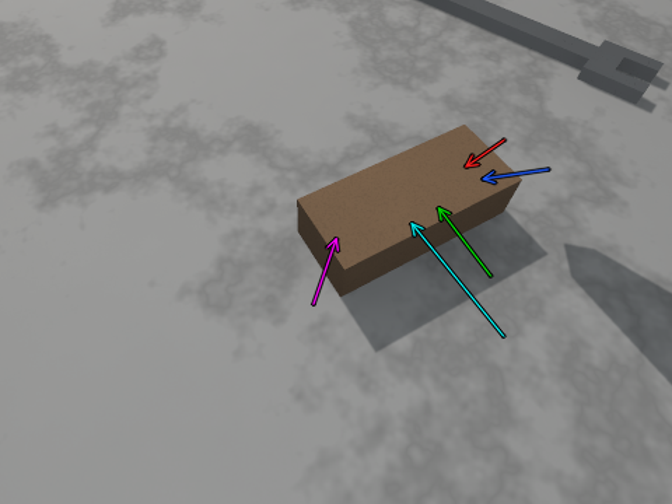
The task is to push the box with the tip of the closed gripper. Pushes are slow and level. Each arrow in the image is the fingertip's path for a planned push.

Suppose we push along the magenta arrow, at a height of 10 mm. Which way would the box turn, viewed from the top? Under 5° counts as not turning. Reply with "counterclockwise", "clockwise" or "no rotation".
clockwise
